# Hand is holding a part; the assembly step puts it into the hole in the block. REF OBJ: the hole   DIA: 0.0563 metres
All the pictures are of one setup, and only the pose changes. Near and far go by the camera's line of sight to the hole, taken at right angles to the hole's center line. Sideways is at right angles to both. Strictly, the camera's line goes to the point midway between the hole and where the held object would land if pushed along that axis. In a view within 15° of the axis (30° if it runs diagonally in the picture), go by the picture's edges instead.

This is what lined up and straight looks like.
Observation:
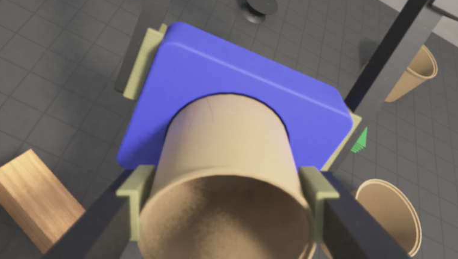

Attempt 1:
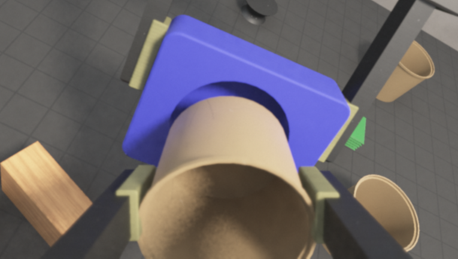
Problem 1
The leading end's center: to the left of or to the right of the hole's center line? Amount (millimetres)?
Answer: 0.9 mm left

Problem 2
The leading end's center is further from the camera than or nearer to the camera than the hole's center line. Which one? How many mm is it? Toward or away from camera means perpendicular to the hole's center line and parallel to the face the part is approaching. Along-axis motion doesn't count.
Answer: 2.8 mm further

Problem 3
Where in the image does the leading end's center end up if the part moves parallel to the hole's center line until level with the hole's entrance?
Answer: (226, 140)

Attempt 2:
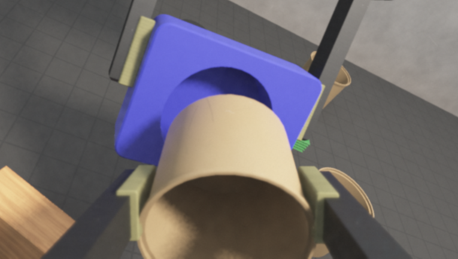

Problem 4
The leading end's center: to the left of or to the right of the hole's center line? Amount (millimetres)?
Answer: 2.4 mm left

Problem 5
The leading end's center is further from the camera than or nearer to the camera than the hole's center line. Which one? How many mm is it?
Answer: 2.6 mm further

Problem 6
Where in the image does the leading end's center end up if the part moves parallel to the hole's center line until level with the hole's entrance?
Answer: (216, 128)

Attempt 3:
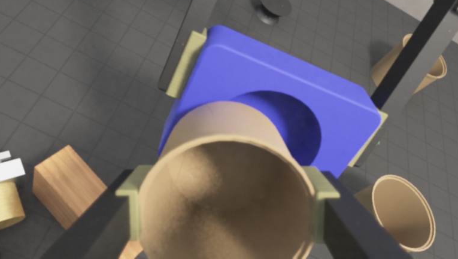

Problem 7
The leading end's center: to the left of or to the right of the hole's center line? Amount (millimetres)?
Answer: 17.6 mm left

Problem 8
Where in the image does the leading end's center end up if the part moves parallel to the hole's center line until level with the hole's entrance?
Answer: (224, 143)

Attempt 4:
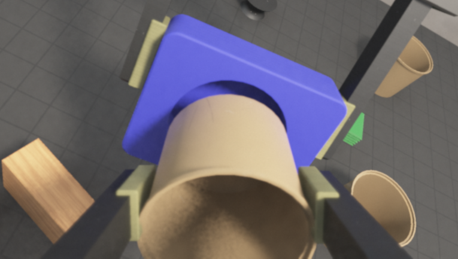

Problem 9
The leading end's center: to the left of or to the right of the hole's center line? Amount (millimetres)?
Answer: 0.0 mm

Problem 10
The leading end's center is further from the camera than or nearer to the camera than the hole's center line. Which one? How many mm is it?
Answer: 0.0 mm

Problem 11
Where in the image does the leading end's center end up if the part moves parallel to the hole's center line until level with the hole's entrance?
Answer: (226, 134)

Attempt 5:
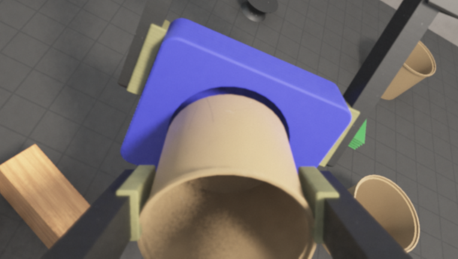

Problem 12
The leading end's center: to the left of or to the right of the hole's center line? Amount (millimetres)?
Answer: 0.6 mm left

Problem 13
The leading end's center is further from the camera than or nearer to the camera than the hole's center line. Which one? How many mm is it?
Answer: 0.1 mm further

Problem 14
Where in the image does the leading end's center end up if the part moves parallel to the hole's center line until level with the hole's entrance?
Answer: (226, 141)

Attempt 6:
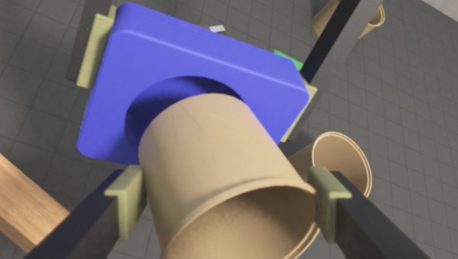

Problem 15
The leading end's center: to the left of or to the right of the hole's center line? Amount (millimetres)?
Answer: 4.5 mm right

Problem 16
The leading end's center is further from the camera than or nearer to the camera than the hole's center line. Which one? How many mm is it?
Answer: 3.5 mm further

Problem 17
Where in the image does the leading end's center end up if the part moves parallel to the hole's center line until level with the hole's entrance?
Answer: (198, 133)

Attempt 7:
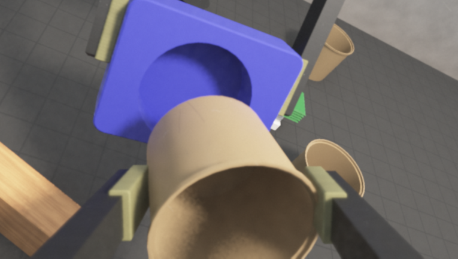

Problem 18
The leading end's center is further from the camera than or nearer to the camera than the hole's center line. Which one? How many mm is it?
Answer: 12.9 mm further

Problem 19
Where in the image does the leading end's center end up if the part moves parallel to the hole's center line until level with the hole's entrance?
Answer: (198, 121)
